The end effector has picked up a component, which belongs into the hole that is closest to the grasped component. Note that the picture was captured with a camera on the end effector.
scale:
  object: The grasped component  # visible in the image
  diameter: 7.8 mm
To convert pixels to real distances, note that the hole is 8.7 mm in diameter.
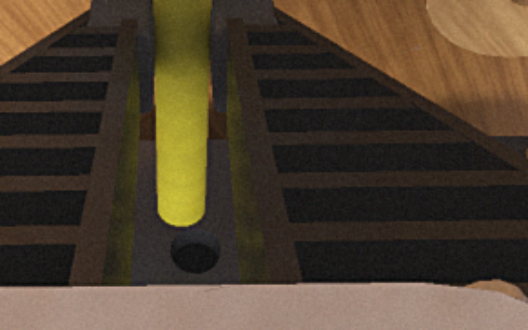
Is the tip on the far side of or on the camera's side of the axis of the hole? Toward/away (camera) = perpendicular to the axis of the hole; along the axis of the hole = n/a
Far side

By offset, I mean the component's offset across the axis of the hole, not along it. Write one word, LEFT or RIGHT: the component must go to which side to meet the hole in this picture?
RIGHT

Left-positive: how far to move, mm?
-2 mm

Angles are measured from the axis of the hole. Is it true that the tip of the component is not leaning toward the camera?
No

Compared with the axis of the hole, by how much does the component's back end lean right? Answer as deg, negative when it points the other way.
0.7

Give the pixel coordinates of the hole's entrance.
[195, 250]

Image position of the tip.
[181, 207]

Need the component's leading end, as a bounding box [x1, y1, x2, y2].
[157, 188, 204, 225]

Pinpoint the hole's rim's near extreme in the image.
[195, 273]

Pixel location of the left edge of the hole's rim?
[170, 250]

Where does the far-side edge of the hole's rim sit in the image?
[195, 228]

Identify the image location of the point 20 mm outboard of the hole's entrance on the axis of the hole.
[195, 185]

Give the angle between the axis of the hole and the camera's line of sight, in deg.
29.4°

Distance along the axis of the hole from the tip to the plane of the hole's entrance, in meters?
0.010 m

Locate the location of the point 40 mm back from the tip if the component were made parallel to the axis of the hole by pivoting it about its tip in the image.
[178, 42]

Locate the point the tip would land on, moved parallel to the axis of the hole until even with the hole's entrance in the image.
[181, 239]
